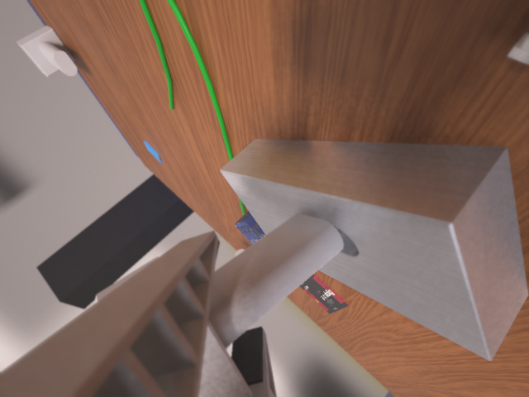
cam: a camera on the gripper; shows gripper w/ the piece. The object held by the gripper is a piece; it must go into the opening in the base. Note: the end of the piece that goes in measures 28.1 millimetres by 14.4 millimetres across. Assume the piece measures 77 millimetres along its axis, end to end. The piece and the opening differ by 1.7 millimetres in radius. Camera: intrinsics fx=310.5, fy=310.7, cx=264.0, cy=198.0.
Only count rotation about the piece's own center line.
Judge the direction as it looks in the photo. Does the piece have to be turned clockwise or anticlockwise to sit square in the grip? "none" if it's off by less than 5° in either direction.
none
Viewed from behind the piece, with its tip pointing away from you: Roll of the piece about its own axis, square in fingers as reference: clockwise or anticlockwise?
Anticlockwise
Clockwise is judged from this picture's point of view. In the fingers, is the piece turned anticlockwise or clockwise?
Anticlockwise
